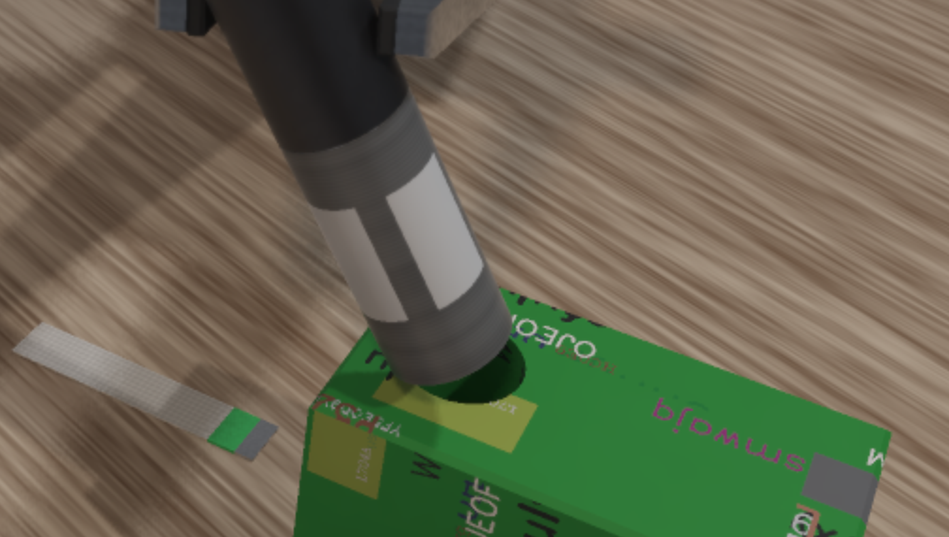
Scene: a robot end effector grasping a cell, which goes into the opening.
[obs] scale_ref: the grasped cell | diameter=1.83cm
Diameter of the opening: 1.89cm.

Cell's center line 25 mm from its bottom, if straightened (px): (477, 196)
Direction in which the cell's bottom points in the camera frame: [0.40, 0.80, 0.45]
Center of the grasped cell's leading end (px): (450, 342)
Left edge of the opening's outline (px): (399, 347)
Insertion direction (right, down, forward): [-0.07, 0.81, 0.58]
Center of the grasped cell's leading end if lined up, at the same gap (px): (474, 298)
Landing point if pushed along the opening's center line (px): (438, 404)

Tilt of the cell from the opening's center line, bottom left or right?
Right

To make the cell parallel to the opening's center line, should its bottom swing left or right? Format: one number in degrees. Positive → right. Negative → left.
-29

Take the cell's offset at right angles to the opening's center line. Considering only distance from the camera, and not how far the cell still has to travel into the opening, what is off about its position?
It is too close to the camera

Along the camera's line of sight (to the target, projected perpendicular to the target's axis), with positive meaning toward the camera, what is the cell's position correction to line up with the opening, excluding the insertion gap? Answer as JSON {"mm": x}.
{"mm": -10.6}
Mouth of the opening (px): (462, 359)
